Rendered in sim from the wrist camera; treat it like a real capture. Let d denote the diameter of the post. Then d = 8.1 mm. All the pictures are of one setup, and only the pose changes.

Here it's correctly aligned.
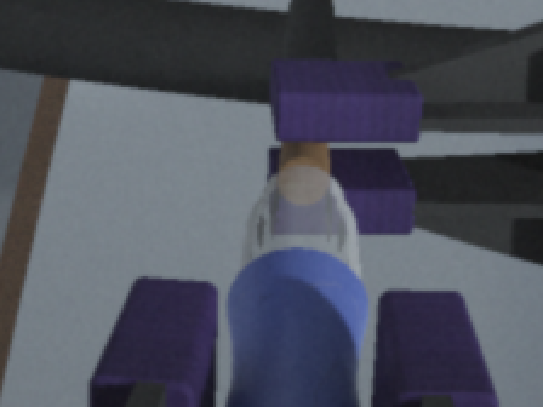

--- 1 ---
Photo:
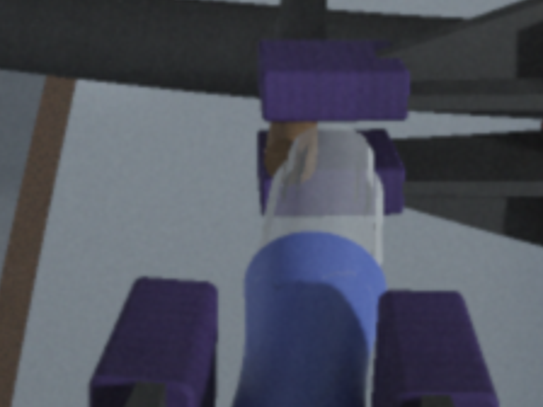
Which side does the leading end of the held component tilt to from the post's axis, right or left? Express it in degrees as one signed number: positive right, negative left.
3
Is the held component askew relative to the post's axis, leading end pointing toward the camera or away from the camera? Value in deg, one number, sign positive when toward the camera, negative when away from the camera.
8
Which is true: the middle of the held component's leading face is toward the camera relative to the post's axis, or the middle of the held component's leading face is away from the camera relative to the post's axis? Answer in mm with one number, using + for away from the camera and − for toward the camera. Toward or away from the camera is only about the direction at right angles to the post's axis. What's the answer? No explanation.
-3.6
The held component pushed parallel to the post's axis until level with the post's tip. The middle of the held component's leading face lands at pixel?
(330, 141)

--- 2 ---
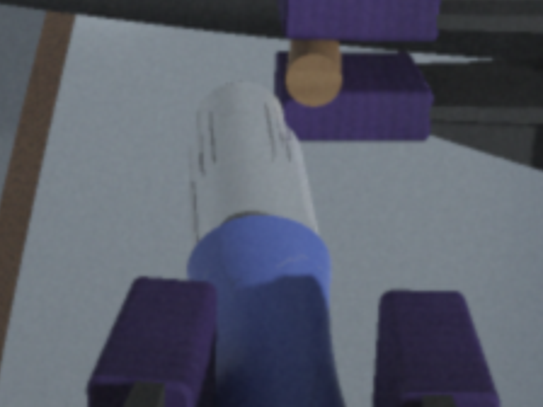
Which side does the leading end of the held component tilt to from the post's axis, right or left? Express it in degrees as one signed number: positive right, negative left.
-9
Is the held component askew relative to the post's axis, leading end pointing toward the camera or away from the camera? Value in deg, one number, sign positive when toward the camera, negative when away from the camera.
11
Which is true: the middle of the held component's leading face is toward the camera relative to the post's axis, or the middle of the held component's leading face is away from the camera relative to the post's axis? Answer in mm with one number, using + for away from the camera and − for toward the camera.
5.6
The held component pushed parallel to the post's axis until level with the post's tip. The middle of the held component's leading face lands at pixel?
(241, 107)

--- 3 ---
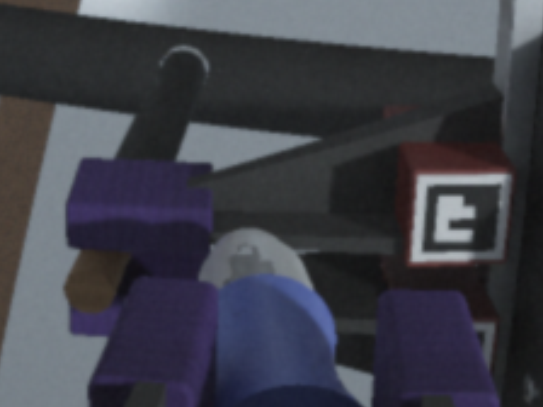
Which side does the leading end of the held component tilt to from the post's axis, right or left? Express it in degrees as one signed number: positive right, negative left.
-3
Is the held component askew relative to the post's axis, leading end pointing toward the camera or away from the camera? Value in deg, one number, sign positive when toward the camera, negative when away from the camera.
-13
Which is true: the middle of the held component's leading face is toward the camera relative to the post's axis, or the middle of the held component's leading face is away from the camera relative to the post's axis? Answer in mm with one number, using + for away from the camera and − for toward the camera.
-14.4
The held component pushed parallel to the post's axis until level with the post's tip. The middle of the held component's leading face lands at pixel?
(250, 257)
